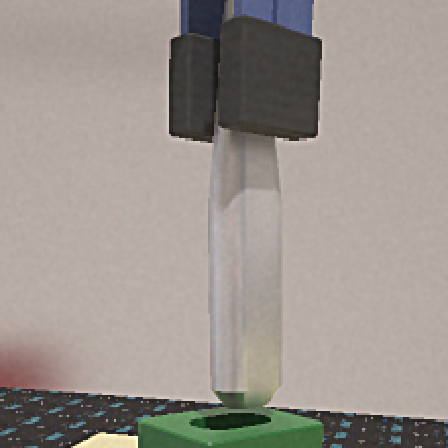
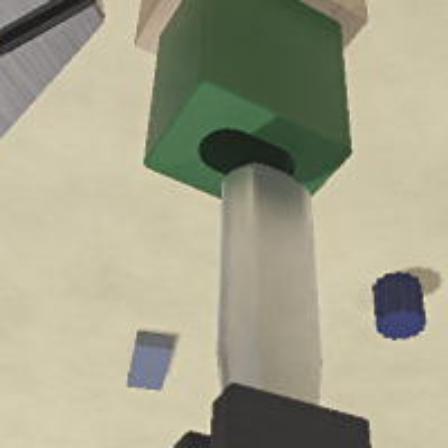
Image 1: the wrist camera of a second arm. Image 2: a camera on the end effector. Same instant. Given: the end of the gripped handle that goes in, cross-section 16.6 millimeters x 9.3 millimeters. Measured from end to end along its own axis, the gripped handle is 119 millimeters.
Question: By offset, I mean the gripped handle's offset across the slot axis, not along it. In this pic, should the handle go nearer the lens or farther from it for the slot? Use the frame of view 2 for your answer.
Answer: Nearer
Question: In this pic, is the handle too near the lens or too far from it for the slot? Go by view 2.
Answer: Too far
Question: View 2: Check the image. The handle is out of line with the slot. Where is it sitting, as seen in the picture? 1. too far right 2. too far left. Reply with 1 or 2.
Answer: 1
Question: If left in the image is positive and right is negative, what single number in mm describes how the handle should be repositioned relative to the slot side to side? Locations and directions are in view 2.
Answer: +3.5 mm
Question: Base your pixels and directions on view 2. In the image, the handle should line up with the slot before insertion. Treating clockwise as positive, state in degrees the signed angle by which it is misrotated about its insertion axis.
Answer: -3°
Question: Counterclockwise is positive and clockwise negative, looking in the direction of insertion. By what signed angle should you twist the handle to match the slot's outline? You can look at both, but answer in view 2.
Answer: -3°
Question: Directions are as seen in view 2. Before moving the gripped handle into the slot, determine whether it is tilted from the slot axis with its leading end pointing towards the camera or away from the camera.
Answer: away
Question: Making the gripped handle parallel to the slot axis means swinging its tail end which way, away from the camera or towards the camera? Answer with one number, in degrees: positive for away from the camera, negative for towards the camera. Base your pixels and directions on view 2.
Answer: 3
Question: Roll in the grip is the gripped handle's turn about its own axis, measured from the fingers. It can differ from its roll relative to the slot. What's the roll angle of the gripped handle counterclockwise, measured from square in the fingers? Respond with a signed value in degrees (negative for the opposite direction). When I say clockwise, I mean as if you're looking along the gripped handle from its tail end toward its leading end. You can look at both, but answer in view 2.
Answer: -1
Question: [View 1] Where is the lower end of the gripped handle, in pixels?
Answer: (246, 405)
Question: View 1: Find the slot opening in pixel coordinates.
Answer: (230, 420)
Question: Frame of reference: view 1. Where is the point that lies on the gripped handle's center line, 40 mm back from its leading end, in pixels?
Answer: (245, 203)
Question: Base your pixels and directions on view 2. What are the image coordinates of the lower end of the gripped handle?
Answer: (266, 179)
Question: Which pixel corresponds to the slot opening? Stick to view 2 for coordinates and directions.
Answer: (247, 159)
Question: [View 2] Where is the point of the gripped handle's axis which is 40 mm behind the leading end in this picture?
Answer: (269, 361)
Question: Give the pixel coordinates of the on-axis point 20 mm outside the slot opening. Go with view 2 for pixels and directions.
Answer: (245, 244)
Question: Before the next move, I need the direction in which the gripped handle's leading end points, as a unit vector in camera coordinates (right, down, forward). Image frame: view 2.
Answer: [-0.01, -0.74, 0.67]
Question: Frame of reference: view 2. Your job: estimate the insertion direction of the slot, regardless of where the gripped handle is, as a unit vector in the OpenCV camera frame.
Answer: [0.00, -0.77, 0.64]
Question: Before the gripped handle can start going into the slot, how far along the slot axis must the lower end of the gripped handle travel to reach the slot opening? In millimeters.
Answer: 2.7 mm
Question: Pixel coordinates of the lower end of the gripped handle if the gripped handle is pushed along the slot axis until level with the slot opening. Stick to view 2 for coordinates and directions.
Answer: (266, 168)
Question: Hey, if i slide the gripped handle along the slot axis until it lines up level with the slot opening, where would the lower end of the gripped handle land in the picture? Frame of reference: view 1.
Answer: (246, 418)
